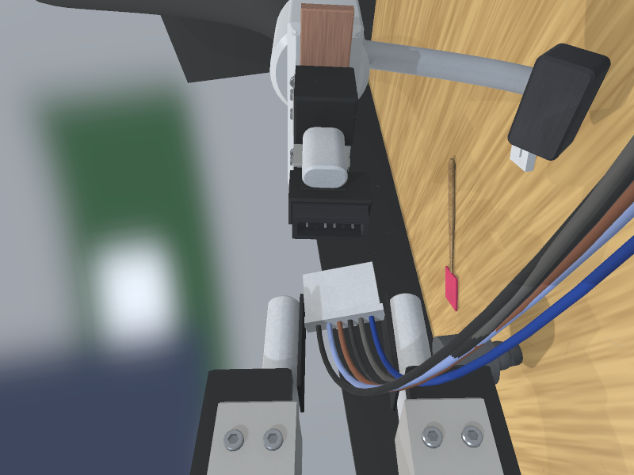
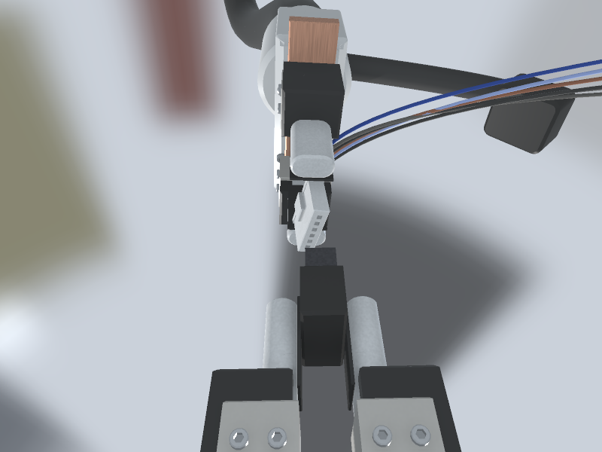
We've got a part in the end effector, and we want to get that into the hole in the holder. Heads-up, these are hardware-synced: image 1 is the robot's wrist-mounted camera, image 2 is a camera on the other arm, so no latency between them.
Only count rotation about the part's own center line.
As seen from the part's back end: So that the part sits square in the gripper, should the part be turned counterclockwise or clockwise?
clockwise
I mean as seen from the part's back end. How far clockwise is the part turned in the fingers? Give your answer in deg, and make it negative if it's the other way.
-11
